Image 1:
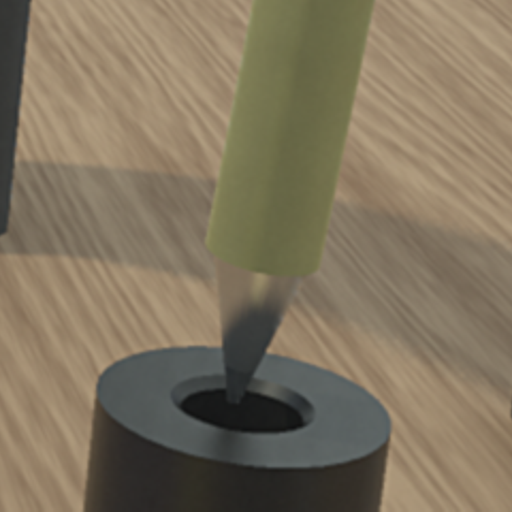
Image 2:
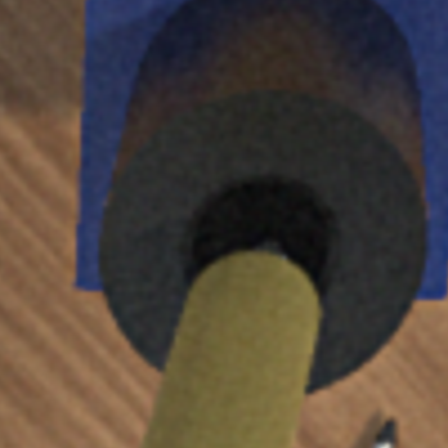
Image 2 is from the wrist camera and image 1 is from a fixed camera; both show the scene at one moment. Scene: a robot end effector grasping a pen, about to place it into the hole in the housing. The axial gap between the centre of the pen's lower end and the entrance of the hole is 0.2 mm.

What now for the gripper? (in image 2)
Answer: Tilt the pen's tail end 4° to the right, pivoting on its leading end. Shift the pen 0.7 mm to the left and 0.5 mm away from the viewer. Then push it straight in.
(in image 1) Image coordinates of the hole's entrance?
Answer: [242, 403]
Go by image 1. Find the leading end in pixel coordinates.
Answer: [233, 401]
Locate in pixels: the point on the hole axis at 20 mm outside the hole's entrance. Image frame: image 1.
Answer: [269, 185]
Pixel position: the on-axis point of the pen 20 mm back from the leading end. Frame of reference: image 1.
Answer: [276, 186]
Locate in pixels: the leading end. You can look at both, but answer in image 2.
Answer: [270, 246]
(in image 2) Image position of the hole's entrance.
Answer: [260, 251]
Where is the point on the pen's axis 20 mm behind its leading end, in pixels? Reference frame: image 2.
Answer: [242, 349]
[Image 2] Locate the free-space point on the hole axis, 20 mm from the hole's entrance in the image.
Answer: [252, 348]
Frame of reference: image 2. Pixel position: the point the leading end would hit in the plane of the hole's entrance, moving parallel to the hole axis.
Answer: [270, 245]
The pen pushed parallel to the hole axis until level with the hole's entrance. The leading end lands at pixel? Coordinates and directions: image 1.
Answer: [232, 403]
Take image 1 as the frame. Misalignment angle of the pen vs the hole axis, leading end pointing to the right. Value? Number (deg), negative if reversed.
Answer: -4
